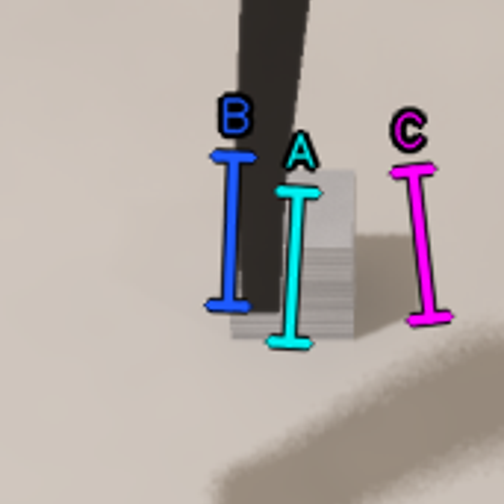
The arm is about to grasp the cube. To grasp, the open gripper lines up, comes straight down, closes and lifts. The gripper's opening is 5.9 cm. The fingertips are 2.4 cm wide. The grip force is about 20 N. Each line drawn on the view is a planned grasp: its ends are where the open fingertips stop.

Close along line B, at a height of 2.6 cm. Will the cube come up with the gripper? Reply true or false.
true
